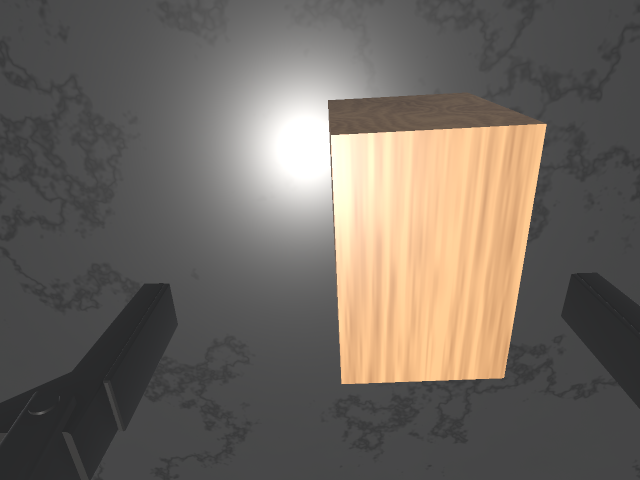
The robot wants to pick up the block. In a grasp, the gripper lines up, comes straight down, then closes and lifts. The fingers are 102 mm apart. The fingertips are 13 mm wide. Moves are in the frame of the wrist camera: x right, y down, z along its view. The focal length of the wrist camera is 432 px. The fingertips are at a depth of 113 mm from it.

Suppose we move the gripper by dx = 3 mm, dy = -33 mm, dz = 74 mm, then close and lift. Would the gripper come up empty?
Yes

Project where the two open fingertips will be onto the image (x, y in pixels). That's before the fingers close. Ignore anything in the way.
[239, 203] and [475, 197]

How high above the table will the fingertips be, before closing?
33 mm

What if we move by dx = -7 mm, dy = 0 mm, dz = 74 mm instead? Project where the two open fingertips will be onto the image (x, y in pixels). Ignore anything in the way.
[215, 279] and [451, 273]

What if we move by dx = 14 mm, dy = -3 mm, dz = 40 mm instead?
[252, 278] and [541, 271]
